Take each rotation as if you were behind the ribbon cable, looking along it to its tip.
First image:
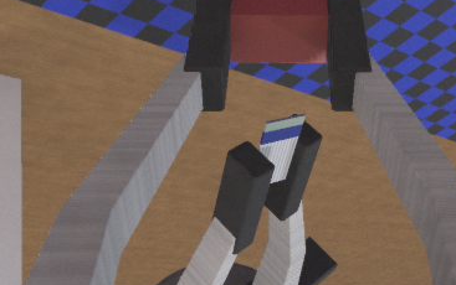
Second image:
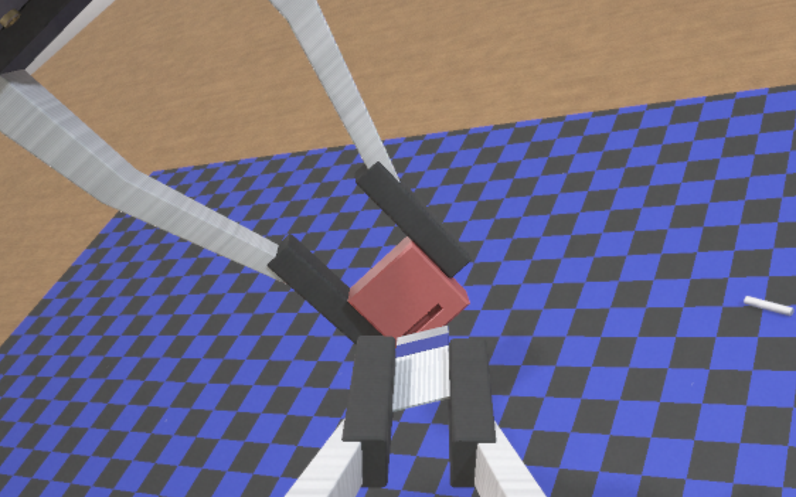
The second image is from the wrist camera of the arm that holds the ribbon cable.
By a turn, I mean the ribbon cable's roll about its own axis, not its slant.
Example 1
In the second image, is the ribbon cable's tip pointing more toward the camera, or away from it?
Away
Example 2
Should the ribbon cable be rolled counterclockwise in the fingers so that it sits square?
No
